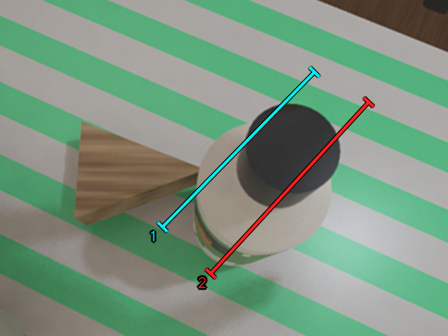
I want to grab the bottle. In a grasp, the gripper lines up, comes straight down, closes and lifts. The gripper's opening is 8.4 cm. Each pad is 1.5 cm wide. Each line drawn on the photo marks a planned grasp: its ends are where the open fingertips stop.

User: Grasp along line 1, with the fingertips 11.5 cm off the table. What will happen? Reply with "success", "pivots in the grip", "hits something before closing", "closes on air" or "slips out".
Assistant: slips out
